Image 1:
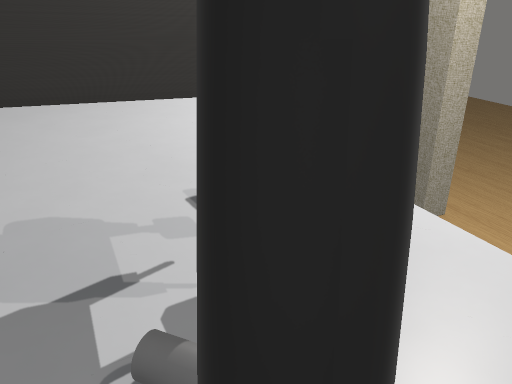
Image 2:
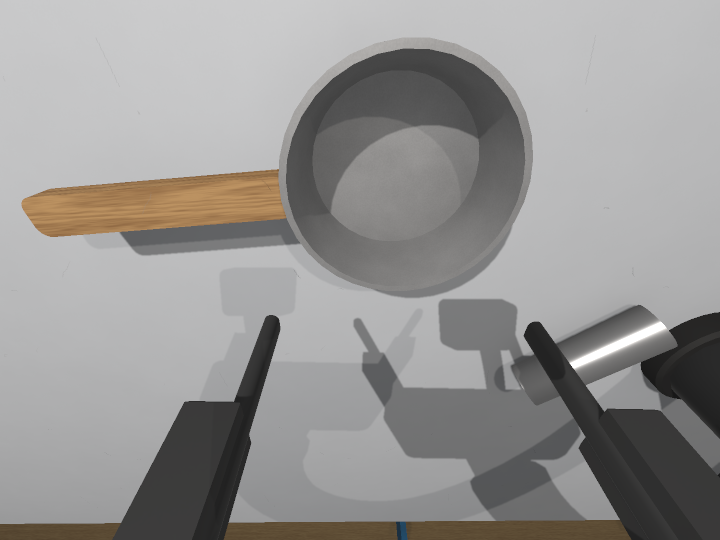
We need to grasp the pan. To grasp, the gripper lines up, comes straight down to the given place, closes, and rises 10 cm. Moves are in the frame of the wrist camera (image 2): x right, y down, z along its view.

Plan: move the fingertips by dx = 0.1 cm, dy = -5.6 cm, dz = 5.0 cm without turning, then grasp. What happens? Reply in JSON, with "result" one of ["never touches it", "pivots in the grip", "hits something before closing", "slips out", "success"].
{"result": "hits something before closing"}

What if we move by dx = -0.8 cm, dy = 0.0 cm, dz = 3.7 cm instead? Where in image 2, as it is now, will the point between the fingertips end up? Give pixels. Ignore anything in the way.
(379, 314)

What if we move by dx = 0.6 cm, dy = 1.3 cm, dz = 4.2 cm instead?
(404, 336)

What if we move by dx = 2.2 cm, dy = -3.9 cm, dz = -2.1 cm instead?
(469, 231)

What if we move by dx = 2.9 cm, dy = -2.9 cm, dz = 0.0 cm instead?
(468, 260)
